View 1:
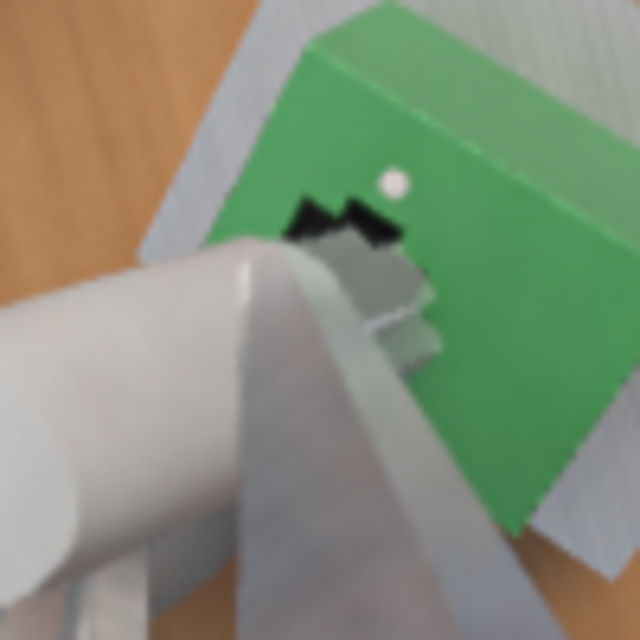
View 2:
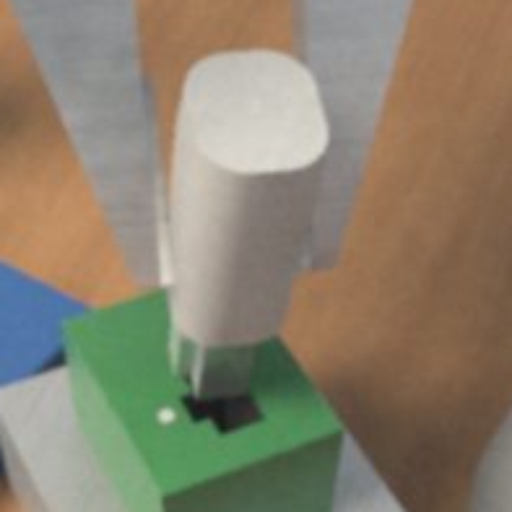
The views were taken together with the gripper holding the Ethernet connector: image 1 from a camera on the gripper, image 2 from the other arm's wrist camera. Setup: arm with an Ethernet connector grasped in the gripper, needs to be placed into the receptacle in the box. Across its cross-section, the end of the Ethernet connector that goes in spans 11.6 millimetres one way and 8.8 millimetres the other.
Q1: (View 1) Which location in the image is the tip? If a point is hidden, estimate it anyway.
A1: (373,309)
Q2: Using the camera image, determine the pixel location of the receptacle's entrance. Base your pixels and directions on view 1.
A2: (346,267)
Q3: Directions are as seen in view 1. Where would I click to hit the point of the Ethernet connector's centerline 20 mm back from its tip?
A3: (224,369)
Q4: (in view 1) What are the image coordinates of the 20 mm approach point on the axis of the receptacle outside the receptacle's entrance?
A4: (247,359)
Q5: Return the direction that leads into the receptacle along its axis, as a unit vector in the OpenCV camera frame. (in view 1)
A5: [0.43, -0.28, 0.86]
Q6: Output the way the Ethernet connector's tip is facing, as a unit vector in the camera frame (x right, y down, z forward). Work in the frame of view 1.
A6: [0.60, -0.15, 0.79]
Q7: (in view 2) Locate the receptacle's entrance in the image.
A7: (224,397)
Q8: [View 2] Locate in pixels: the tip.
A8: (212,360)
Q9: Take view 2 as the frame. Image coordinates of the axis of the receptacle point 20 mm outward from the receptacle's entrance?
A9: (226,281)
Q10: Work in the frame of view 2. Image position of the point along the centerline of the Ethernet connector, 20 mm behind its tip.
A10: (229,266)
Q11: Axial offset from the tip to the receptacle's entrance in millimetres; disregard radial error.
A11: 3.2 mm
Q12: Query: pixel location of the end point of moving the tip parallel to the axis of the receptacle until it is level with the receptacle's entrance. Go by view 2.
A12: (212,377)
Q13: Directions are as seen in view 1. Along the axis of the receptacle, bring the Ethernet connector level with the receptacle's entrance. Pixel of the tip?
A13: (387,295)
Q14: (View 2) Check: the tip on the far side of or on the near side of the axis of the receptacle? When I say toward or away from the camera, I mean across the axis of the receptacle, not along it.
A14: far side
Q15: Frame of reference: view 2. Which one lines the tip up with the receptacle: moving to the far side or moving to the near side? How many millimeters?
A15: 3.6 mm to the near side
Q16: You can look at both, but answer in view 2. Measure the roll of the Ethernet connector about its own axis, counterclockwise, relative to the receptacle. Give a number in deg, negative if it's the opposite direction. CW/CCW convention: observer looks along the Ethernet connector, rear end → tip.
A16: -14
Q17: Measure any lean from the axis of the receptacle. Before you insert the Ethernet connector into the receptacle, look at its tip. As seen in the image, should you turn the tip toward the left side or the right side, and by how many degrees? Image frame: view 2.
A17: The right side, 5 degrees
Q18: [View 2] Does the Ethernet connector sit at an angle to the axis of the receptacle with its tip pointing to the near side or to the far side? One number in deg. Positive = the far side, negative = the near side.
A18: 12
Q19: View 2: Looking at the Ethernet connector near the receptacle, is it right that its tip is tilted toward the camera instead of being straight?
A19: No
